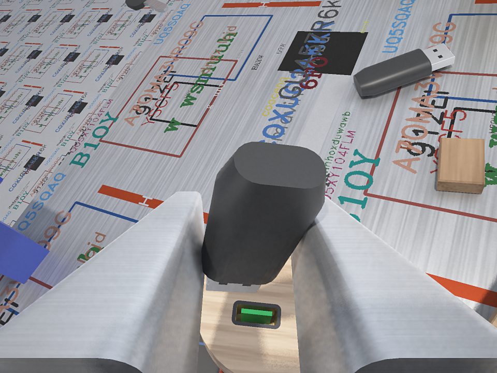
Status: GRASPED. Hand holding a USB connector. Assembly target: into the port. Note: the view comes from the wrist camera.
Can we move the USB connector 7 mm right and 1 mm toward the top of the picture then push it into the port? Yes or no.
No. Tilt the USB connector's tail end 9 degrees left, pivoting on its leading end. Roll it 6 degrees clockwise, as seen from its tail end. Then make that move, and guide it straight in.
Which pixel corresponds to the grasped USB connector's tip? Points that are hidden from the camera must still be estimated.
(231, 283)
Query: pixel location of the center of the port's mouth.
(256, 314)
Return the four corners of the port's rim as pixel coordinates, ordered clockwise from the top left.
(236, 303), (277, 308), (276, 325), (234, 321)
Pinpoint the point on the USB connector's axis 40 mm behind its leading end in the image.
(270, 190)
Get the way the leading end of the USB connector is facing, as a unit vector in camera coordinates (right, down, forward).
[-0.18, 0.55, 0.81]
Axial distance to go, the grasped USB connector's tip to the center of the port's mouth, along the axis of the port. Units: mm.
Unclear when looking along the axis: roughly 29 to 43 mm. A side view would help.
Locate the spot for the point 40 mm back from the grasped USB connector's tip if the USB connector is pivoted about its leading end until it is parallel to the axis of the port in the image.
(229, 196)
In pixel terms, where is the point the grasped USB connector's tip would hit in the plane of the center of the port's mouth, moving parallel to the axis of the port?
(232, 316)
